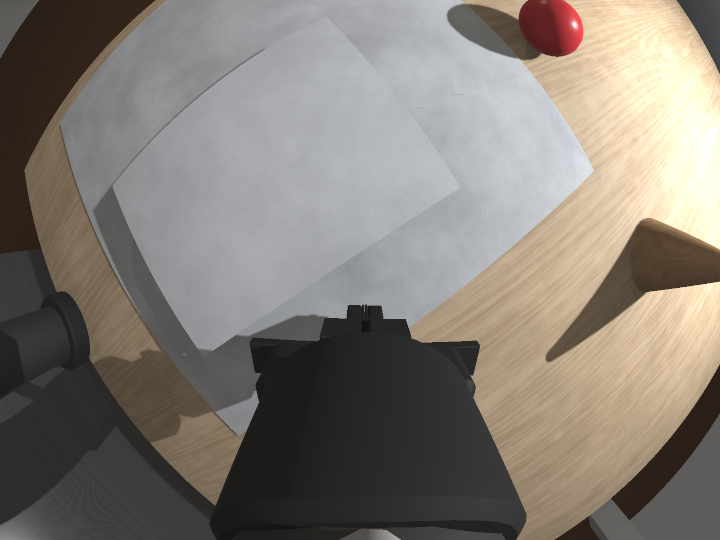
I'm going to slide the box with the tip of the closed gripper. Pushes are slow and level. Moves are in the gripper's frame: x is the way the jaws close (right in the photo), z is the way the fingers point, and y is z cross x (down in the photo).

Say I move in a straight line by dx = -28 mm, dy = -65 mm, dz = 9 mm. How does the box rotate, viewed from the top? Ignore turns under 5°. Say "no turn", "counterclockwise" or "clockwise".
counterclockwise

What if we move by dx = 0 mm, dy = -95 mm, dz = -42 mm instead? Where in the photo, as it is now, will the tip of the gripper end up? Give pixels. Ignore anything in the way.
[370, 143]
